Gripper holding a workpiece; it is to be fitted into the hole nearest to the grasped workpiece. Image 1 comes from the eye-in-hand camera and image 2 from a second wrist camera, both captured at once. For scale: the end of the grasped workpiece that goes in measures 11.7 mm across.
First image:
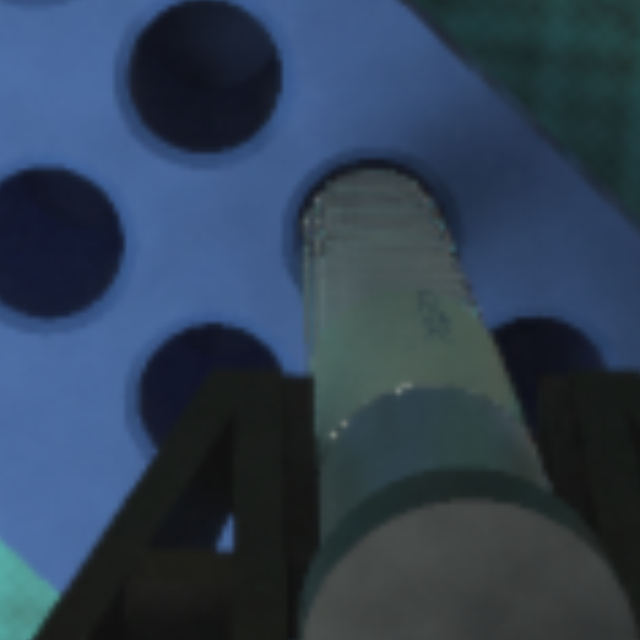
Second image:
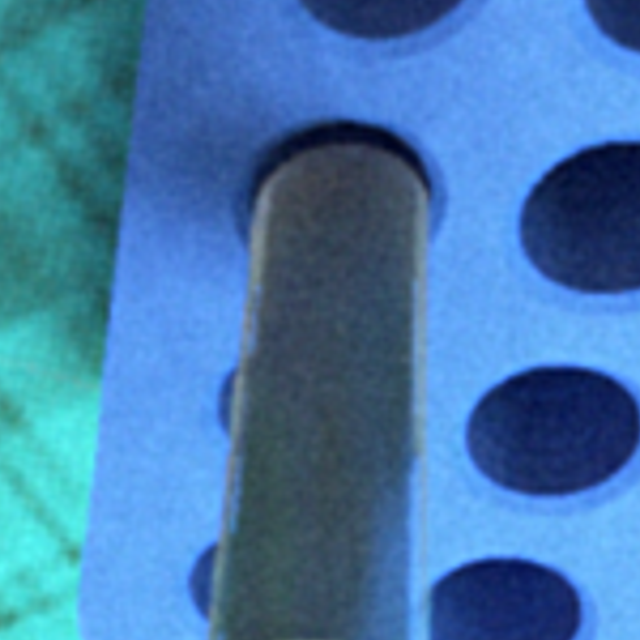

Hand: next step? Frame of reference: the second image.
It's lined up and straight, so guide it straight in.

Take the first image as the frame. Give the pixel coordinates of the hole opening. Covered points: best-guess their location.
[371, 237]

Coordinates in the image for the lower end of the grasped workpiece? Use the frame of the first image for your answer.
[372, 242]

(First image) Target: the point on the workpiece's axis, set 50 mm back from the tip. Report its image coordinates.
[402, 373]

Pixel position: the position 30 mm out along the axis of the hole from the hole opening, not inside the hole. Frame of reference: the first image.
[389, 307]

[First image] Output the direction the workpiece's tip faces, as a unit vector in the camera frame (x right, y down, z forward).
[0.00, -0.15, 0.99]

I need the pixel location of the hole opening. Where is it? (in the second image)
[338, 205]

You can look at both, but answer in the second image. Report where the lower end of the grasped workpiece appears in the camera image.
[340, 211]

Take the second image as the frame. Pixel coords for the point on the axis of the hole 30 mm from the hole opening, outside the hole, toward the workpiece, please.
[323, 454]

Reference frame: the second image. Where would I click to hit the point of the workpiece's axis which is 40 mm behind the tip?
[319, 567]

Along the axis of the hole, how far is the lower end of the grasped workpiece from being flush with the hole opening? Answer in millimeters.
1.1 mm

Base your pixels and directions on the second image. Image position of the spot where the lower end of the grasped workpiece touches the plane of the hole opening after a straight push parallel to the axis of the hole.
[340, 204]

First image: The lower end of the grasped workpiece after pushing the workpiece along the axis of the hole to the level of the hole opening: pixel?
[371, 239]

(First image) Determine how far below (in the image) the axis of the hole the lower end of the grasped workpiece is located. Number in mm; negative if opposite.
0.2
